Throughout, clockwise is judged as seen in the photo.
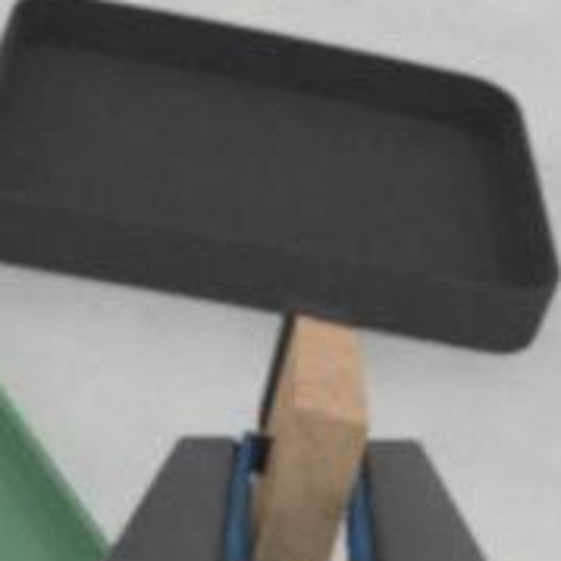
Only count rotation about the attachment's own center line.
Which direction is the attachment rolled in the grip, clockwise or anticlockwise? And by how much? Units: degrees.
14° clockwise

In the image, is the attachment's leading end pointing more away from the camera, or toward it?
Away
